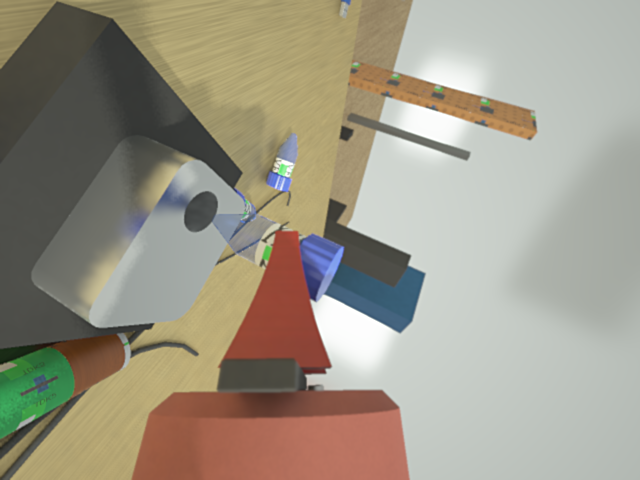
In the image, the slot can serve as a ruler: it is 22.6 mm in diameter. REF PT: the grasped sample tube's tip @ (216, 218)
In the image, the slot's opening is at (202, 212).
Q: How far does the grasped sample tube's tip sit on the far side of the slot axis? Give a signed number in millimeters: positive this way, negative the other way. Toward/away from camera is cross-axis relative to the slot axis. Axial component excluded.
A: 0.0
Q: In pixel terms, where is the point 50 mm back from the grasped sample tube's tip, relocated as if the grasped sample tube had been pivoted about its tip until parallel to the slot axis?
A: (303, 261)
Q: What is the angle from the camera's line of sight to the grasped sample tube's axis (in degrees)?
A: 56°
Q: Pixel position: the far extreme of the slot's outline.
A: (214, 218)
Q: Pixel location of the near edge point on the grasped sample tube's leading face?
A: (213, 217)
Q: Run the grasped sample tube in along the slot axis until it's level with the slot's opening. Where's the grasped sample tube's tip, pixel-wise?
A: (202, 212)
